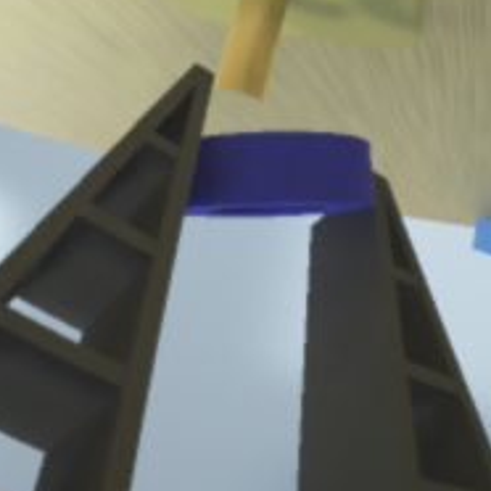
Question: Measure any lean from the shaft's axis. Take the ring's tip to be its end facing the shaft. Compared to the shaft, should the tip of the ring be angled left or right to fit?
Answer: Right.
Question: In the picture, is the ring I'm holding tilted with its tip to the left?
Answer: Yes
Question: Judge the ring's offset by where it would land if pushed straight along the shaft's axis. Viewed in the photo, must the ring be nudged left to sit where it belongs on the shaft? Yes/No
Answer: Yes
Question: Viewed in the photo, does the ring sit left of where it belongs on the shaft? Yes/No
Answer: No
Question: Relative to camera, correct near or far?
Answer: Far
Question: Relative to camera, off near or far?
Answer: Near
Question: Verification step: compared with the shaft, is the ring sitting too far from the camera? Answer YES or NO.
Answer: NO
